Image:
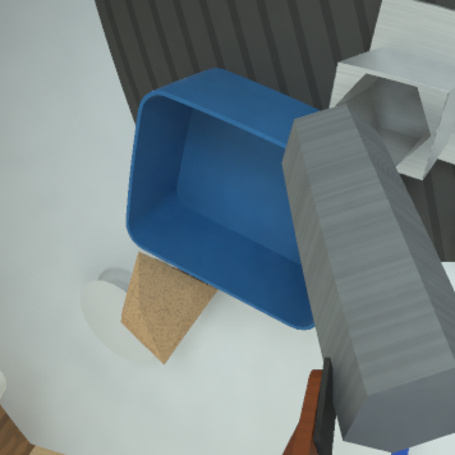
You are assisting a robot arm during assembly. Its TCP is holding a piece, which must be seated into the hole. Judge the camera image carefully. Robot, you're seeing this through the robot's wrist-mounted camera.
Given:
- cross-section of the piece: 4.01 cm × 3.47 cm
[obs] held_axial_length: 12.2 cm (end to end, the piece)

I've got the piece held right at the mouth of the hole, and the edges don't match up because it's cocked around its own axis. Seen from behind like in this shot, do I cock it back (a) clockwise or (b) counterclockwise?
a
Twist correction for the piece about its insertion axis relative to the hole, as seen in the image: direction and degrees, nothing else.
clockwise 22°
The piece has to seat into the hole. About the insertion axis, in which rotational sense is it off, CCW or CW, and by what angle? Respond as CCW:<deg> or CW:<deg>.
CCW:22
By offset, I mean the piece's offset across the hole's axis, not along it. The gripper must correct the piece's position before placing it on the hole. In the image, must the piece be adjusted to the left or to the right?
To the right
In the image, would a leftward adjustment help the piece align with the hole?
No
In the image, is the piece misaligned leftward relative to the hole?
Yes
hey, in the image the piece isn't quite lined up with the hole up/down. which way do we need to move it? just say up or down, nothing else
up
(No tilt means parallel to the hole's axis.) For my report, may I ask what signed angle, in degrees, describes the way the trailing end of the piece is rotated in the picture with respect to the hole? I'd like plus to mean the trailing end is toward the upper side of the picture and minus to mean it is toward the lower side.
-15°
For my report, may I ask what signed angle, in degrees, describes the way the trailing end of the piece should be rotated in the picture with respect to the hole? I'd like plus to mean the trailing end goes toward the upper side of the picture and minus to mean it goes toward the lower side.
+15°
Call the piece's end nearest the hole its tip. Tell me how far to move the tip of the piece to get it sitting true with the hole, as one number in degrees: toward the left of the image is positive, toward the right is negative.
-29°
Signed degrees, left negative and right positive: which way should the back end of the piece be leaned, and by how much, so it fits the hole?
-29°
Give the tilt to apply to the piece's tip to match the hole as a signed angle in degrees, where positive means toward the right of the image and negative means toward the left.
+29°
